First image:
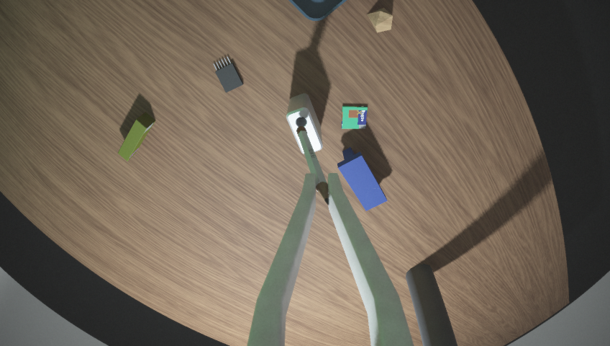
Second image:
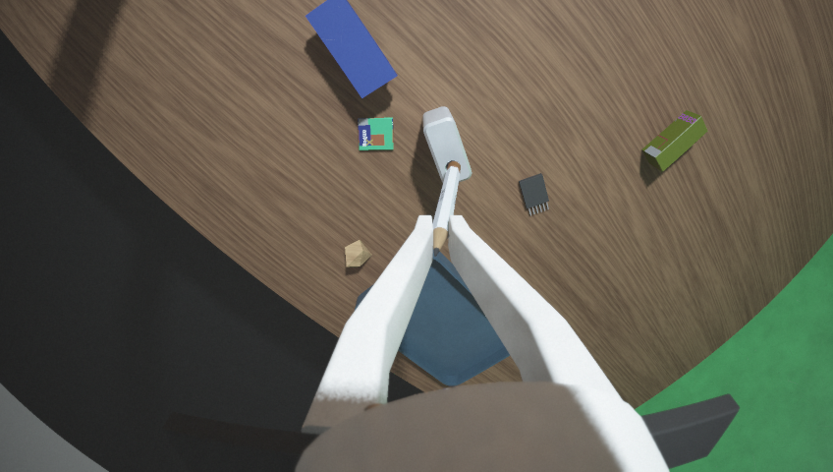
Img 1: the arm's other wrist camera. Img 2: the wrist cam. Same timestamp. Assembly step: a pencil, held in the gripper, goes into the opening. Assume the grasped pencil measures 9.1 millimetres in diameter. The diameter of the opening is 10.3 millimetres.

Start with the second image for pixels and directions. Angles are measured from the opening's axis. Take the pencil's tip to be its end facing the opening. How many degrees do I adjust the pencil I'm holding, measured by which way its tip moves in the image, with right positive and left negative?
-9°
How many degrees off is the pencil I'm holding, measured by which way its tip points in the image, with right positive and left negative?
9°
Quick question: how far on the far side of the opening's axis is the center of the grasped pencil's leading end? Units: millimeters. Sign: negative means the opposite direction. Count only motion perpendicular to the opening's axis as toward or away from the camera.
-3.8
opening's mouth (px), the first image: [301, 122]
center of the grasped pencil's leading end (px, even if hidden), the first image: [301, 130]
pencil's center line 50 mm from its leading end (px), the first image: [310, 154]
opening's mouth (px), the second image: [452, 167]
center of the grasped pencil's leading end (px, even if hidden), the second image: [454, 166]
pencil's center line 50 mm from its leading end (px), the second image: [448, 195]
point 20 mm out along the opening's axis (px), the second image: [455, 177]
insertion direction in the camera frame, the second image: [0.00, -0.48, 0.88]
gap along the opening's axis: 10.0 mm
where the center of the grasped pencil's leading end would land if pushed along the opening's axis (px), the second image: [453, 162]
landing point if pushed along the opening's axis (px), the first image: [301, 126]
